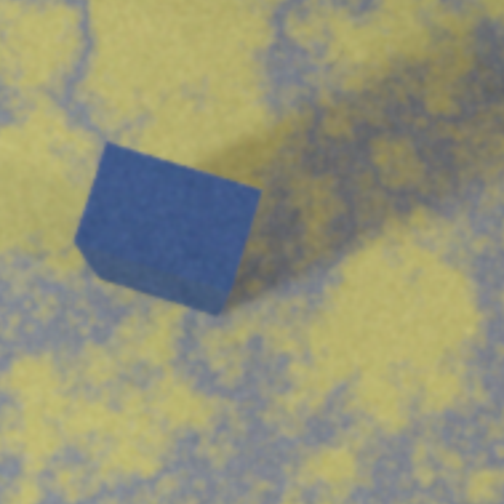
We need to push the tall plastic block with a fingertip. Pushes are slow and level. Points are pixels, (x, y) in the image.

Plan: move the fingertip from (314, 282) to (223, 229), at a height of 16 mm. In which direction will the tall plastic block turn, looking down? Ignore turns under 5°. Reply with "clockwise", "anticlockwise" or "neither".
anticlockwise
